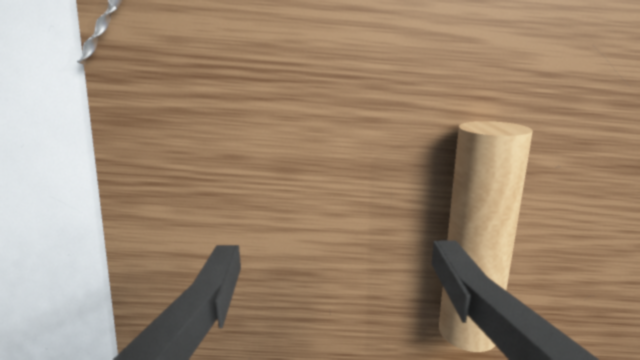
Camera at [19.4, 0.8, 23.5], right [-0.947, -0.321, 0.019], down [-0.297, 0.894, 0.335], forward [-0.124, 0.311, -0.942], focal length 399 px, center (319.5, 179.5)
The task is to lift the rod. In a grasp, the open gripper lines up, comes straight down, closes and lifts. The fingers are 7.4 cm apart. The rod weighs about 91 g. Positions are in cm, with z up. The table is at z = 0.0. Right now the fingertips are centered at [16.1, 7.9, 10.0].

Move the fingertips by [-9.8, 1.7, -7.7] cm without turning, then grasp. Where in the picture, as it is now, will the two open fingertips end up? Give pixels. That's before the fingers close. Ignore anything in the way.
[409, 258] and [530, 256]

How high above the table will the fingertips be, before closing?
2.2 cm

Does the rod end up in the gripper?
Yes

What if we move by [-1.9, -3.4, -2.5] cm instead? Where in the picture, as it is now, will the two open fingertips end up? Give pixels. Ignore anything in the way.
[314, 171] and [488, 167]

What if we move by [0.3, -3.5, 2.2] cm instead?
[249, 195] and [490, 191]

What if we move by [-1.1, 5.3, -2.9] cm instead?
[242, 322] and [391, 318]

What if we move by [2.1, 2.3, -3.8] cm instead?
[199, 243] and [352, 240]

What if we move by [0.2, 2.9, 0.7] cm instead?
[213, 327] and [402, 323]
